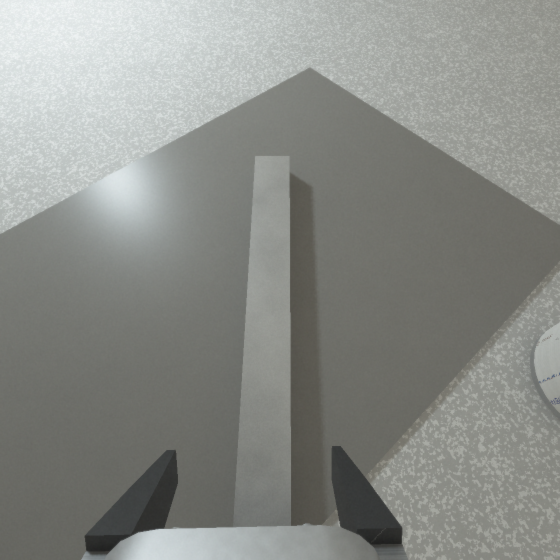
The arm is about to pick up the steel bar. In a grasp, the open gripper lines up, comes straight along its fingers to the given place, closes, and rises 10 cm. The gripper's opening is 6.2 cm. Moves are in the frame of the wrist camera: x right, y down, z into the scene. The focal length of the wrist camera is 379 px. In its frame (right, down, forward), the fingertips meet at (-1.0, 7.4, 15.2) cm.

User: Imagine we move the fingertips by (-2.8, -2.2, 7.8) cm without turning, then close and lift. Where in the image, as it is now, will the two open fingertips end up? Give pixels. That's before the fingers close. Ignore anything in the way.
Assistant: (165, 366) and (268, 364)

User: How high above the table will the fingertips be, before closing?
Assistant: 0.8 cm

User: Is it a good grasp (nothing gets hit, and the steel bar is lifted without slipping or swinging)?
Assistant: No
